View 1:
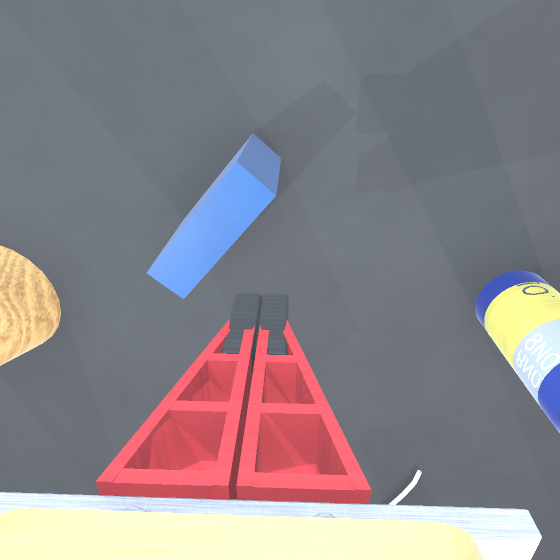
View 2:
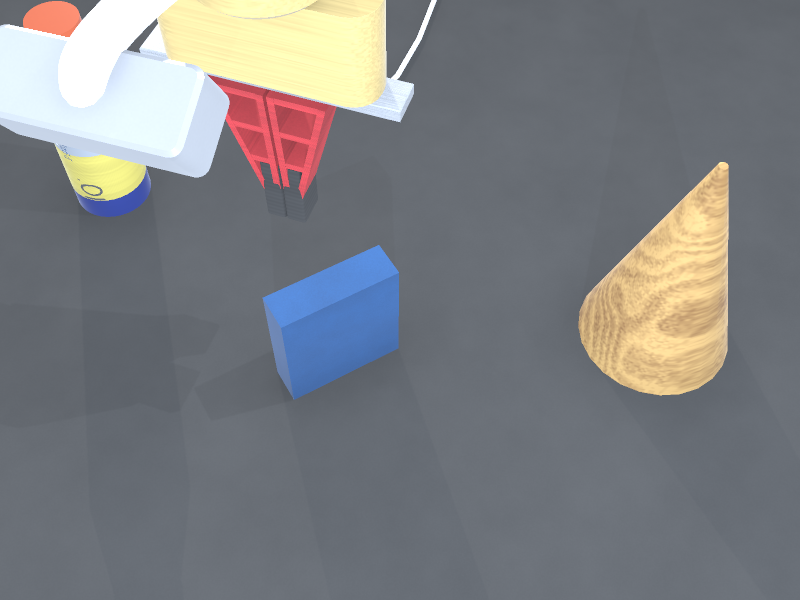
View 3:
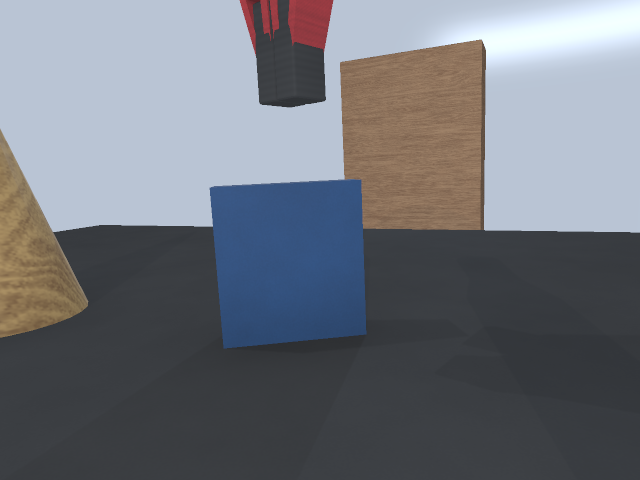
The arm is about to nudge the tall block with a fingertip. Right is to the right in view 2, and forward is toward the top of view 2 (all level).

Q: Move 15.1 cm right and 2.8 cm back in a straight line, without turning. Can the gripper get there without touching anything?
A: Yes
